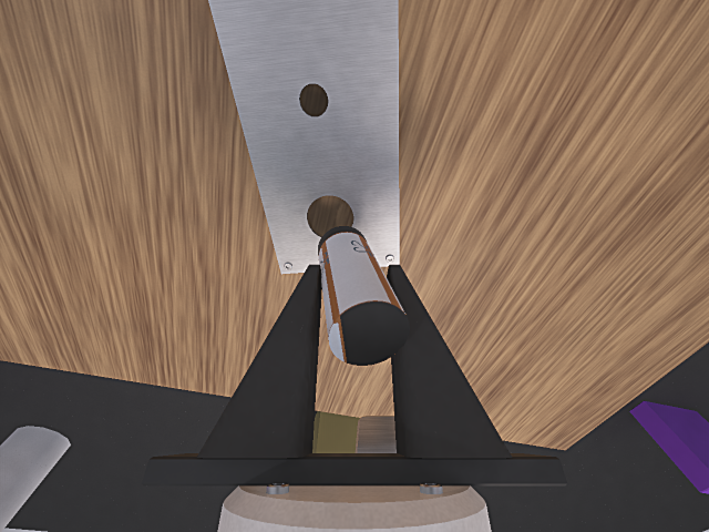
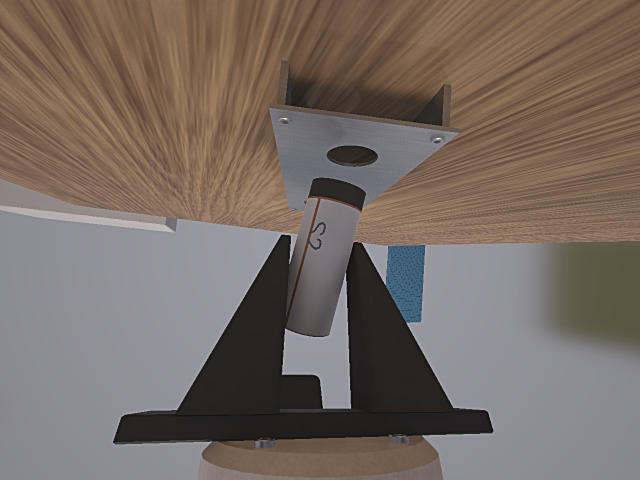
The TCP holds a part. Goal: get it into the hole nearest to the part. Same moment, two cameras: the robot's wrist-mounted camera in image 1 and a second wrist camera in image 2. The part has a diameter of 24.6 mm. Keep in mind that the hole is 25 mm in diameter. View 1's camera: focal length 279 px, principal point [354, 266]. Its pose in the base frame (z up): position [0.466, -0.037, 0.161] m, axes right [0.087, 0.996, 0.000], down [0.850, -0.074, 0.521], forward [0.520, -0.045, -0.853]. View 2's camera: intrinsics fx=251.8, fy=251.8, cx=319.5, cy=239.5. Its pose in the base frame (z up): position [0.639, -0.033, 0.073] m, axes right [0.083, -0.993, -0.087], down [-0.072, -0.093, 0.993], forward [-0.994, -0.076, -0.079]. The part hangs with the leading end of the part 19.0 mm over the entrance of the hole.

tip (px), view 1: [342, 249]
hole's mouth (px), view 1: [330, 218]
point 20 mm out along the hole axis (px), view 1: [327, 234]
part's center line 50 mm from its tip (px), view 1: [362, 310]
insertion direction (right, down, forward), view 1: [0.00, -0.52, 0.85]
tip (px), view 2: [339, 188]
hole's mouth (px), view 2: [352, 157]
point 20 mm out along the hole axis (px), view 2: [348, 197]
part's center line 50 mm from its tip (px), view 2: [309, 297]
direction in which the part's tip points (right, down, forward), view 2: [0.26, -0.96, 0.04]
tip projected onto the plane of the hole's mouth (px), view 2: [342, 147]
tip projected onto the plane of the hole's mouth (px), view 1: [344, 233]
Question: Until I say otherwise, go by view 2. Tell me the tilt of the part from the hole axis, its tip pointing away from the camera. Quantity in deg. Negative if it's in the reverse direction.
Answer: -1.1
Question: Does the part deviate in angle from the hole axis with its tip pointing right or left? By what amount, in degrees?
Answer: right, 10.1°
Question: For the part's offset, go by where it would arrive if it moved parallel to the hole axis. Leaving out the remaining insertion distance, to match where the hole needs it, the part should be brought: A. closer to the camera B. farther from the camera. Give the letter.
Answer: B
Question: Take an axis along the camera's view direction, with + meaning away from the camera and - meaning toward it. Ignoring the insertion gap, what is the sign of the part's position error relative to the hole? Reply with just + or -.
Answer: -
